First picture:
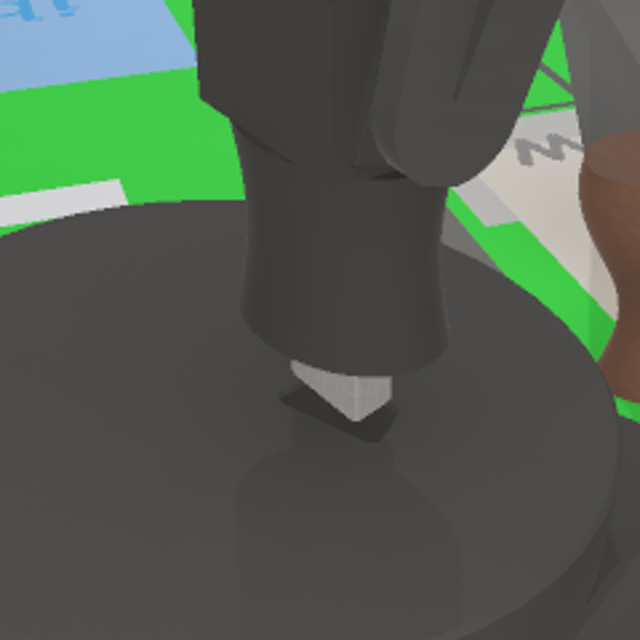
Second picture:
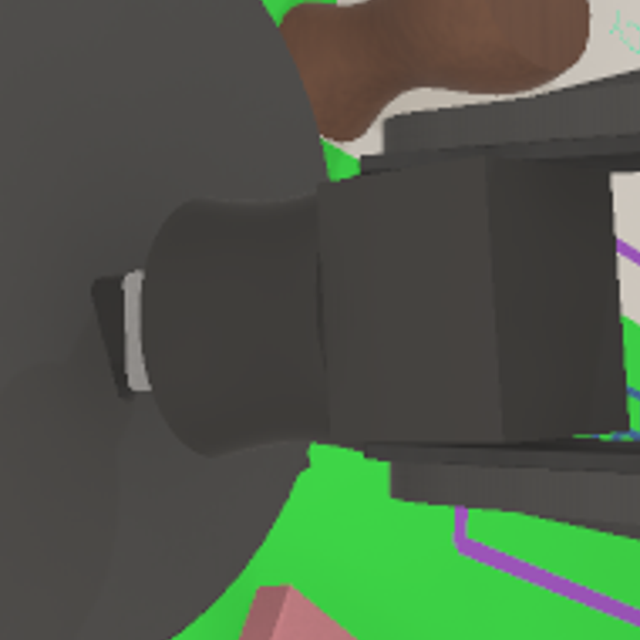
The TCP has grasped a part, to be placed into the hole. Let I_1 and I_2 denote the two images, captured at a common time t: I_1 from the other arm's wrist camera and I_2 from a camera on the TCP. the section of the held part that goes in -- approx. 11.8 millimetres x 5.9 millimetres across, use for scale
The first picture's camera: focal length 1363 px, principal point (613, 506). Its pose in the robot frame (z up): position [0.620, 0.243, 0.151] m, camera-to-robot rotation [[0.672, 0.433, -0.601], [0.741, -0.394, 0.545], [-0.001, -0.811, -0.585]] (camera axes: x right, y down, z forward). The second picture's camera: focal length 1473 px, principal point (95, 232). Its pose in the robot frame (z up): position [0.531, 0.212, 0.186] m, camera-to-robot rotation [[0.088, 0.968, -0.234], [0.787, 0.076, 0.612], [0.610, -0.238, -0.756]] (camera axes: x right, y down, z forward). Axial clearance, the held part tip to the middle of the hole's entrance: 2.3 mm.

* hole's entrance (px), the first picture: (342, 405)
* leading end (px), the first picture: (344, 388)
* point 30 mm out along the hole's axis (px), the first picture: (358, 155)
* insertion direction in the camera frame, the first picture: [-0.18, 0.75, 0.64]
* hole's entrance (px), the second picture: (129, 332)
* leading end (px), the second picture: (146, 331)
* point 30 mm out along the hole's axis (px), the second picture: (368, 331)
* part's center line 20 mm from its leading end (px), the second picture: (296, 319)
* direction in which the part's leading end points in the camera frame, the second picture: [-0.65, 0.10, 0.75]
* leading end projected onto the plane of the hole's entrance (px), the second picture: (130, 331)
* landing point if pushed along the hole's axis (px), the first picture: (343, 405)

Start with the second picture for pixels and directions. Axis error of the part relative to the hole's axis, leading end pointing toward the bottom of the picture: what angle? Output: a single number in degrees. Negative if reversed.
+2.9

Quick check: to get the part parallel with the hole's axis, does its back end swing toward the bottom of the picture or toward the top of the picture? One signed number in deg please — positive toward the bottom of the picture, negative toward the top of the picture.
+2.9

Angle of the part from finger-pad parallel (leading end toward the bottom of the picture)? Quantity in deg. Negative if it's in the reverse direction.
+2.9

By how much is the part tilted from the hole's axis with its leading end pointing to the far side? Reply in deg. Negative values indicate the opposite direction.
+1.6

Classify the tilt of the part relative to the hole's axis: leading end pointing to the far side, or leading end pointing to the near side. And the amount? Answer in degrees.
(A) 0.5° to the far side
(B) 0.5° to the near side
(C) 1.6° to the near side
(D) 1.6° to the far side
D

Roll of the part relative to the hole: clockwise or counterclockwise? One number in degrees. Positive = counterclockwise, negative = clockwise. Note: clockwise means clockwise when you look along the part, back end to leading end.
-20.0

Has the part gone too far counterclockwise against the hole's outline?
No

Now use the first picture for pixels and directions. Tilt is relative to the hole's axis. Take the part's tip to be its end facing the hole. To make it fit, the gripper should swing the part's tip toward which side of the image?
Left

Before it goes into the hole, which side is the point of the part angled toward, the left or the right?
It's angled toward the right.

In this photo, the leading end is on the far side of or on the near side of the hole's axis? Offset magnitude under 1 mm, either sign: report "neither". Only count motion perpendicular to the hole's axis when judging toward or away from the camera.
neither
